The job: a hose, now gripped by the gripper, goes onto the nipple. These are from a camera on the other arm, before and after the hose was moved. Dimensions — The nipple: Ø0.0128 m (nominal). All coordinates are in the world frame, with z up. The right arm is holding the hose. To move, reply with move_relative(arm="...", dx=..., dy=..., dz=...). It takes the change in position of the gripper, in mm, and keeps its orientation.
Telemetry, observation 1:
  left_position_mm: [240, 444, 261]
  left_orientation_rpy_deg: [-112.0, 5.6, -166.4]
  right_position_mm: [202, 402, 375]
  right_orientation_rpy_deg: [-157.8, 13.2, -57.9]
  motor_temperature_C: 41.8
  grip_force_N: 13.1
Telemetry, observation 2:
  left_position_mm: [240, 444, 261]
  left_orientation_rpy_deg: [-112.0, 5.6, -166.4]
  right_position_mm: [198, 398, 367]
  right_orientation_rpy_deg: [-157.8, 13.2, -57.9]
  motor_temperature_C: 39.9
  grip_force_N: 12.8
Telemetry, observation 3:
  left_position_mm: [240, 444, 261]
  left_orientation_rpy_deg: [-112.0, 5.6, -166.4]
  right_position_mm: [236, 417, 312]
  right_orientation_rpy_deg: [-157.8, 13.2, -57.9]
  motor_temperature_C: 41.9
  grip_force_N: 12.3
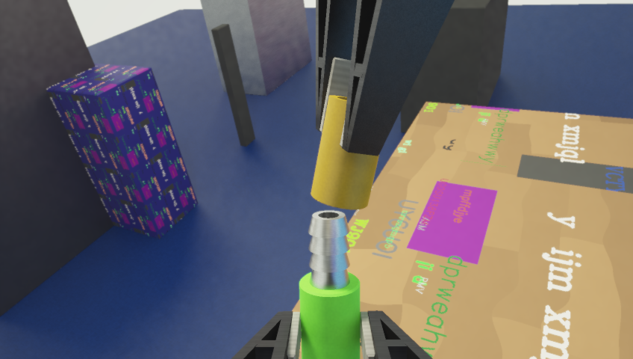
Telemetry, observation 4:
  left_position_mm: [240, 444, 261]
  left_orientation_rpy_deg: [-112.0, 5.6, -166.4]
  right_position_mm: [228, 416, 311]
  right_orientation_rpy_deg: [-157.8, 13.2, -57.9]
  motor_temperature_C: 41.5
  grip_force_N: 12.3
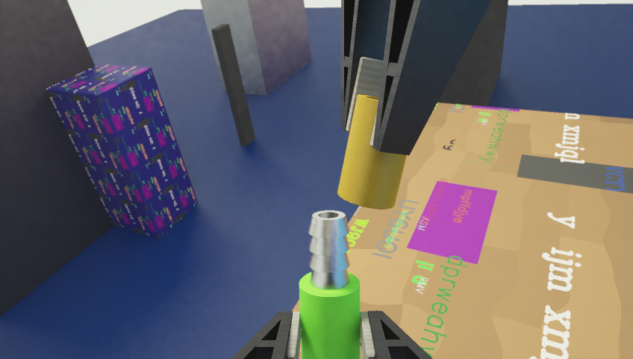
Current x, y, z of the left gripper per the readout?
[240, 444, 261]

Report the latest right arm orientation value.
[-157.8, 13.2, -57.9]
